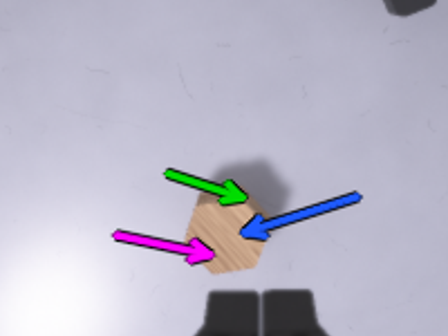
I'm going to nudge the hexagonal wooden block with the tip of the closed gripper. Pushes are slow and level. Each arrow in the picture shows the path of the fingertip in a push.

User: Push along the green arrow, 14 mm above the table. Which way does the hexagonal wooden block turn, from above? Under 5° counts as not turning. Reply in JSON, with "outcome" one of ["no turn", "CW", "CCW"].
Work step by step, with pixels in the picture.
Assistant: The push goes from (168, 173) to (242, 197).
In the picture, it goes mostly right.
The center of mass is at (227, 230).
The push's line passes above the center of mass.
Pushing right, above the center of mass, turns it clockwise.
Answer: {"outcome": "CW"}
